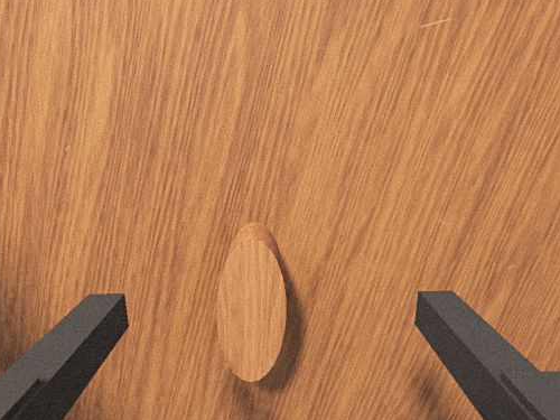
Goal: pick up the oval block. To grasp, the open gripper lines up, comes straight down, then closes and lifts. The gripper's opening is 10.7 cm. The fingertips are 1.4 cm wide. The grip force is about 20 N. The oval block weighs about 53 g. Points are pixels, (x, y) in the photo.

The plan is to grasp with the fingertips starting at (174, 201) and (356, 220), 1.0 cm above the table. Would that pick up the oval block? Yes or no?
No
